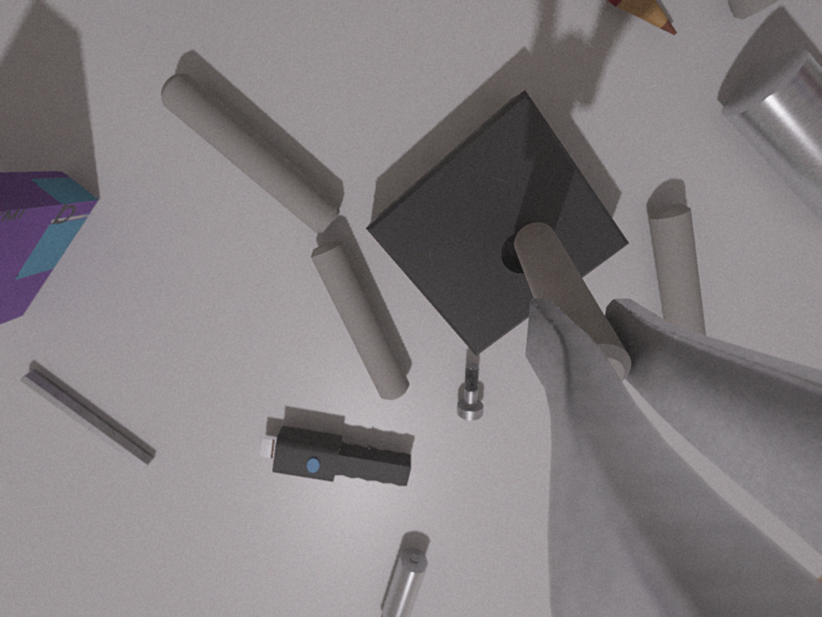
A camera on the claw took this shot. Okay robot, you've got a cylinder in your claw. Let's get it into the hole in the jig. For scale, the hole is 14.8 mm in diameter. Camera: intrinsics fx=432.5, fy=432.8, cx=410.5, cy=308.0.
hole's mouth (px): (522, 252)
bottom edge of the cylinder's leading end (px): (531, 252)
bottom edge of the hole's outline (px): (520, 273)
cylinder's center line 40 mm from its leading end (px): (564, 301)
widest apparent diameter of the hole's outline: 44 px
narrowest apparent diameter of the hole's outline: 40 px
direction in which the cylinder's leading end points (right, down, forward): [0.04, -0.54, 0.84]
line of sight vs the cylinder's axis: 27°
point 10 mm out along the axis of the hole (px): (529, 258)
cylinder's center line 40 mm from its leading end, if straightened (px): (576, 265)
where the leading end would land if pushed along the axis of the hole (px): (531, 238)

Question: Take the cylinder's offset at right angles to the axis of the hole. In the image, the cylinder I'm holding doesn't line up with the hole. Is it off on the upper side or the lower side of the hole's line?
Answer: upper

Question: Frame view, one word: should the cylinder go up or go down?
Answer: down

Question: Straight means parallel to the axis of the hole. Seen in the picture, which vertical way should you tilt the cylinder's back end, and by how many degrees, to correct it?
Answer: Up, 15°

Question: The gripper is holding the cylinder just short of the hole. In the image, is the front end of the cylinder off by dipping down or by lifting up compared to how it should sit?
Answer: up

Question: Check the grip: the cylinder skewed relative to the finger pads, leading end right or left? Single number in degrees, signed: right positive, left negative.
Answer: 2
